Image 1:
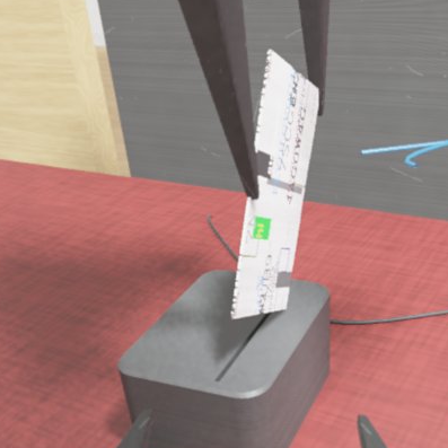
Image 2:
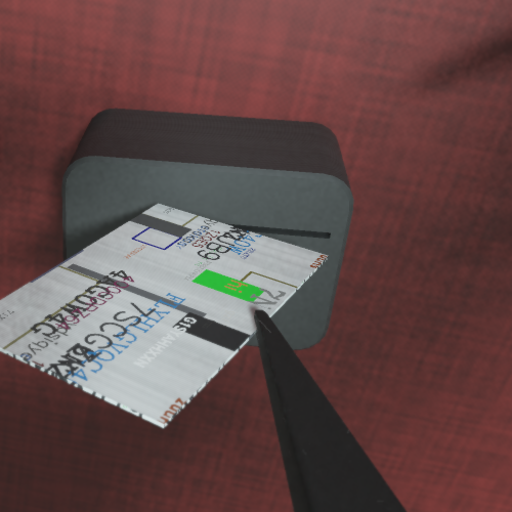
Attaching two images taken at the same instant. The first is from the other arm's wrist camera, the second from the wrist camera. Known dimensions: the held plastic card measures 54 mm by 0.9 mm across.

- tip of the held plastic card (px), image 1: (261, 313)
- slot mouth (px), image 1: (246, 341)
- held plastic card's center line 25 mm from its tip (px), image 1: (270, 247)
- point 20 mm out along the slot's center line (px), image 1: (242, 298)
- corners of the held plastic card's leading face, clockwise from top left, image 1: (232, 318), (282, 308), (284, 309), (235, 318)
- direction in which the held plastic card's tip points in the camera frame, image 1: [-0.15, 0.96, 0.24]
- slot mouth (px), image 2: (238, 227)
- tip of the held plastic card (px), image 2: (238, 229)
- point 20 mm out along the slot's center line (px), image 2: (238, 260)
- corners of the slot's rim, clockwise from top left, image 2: (150, 217), (329, 232), (328, 238), (150, 223)
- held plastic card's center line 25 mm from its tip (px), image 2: (195, 261)
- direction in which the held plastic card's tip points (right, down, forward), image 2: [0.57, -0.39, 0.73]
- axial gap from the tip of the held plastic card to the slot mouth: 14.0 mm
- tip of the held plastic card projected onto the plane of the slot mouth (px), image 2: (238, 207)
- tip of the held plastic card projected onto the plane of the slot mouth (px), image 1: (263, 343)
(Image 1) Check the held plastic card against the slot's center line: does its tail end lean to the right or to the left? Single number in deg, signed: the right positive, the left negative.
13
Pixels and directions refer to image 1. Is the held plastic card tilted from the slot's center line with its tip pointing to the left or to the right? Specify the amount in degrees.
13° left
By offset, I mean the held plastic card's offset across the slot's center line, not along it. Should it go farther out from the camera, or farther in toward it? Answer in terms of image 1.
Farther out from the camera, 2.4 mm.
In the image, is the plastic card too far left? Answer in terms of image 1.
No
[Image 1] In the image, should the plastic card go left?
Yes
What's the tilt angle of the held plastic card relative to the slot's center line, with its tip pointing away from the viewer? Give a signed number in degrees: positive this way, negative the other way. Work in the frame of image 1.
-23
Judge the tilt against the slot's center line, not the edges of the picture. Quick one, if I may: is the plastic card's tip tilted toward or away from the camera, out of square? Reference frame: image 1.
Toward
